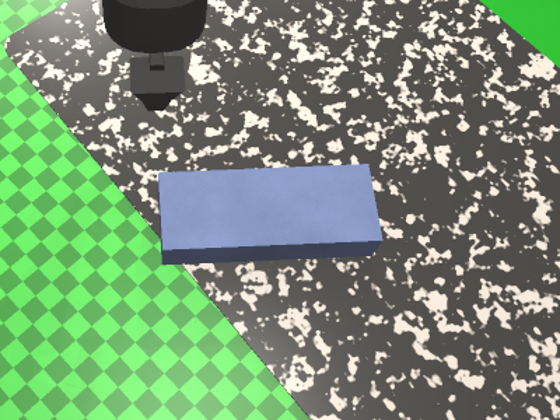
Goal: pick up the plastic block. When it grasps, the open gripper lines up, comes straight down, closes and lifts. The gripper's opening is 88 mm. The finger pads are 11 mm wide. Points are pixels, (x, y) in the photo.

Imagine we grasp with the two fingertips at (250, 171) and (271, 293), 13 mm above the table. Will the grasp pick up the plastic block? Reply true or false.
true
